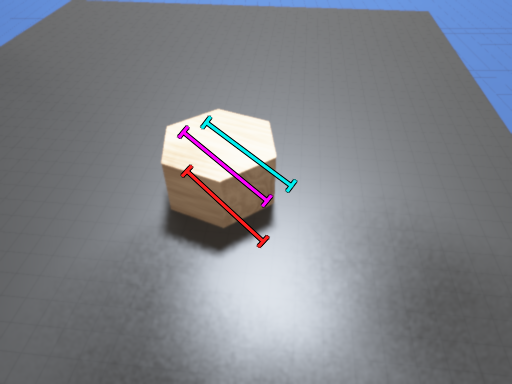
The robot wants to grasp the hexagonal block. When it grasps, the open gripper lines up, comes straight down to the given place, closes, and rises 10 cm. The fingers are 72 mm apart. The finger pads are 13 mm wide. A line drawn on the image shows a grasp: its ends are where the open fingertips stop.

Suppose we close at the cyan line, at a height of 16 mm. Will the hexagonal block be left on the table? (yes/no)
no
